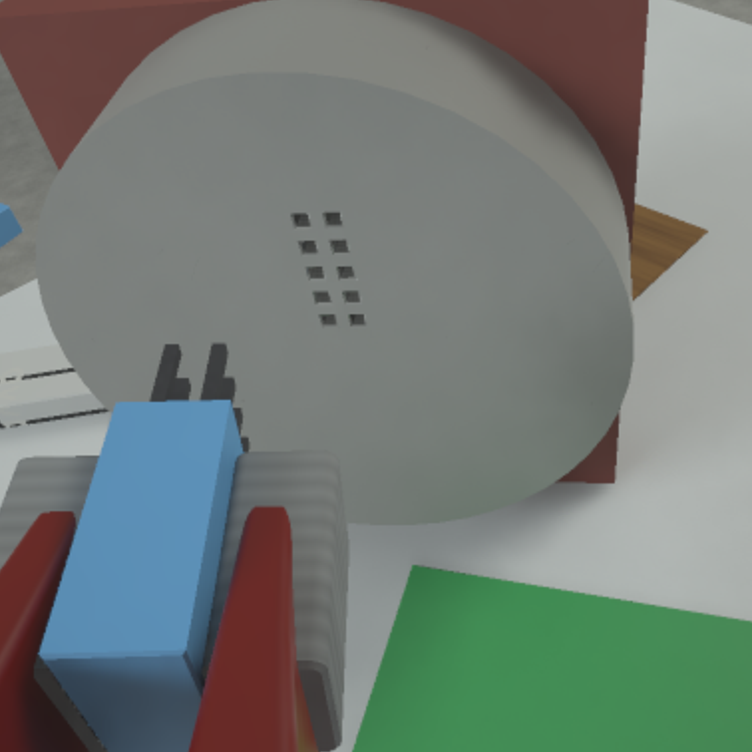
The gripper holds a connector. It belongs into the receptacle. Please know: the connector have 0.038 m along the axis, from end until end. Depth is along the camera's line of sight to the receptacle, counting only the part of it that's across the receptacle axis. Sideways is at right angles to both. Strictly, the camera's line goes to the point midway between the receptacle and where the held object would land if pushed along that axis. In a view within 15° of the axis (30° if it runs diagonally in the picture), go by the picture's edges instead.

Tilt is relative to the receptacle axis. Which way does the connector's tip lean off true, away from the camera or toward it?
Away
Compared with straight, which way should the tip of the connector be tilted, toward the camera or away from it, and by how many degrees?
Toward the camera, 5°
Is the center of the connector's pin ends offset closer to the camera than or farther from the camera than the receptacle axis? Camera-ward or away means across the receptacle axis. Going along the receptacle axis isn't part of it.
Closer
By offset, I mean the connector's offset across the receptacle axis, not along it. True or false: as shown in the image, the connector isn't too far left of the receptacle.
False
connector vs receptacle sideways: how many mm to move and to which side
9 mm, right
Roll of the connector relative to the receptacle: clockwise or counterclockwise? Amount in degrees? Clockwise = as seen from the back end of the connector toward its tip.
7° clockwise
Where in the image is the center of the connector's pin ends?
(214, 413)
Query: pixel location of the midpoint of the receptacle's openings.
(331, 273)
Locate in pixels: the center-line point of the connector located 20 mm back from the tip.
(186, 555)
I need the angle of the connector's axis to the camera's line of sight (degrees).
48
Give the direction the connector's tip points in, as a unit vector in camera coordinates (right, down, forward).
[-0.03, -0.74, 0.68]
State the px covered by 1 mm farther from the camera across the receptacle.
4.7
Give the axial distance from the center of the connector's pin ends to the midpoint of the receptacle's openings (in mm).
42
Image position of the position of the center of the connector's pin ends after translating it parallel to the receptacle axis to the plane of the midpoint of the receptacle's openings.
(294, 205)
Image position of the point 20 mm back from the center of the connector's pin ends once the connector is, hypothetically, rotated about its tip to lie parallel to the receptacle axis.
(158, 556)
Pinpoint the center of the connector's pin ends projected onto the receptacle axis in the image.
(266, 481)
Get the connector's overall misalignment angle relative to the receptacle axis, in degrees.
9
